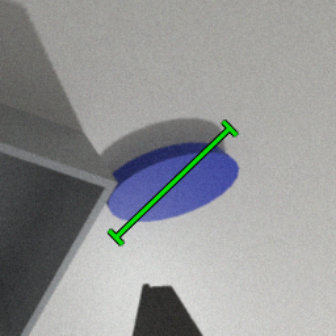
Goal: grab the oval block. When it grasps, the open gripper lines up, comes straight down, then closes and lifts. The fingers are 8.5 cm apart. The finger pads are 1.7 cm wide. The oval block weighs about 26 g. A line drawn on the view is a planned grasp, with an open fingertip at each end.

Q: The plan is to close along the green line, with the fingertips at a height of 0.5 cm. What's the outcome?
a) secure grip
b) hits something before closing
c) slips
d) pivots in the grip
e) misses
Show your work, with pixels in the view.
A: Open fingertips: (115, 237) and (229, 128)
Way in: clear.
The fingers overlap it by 0.9 cm from their tips.
Width at the pads: 5.8 cm
Once gripped, the pads press on it about 15° from head-on.
Weight: about 26 g
Center of mass: (168, 182), 0.4 cm horizontally from the middle of where it's gripped
The pads can hold that.
Answer: a
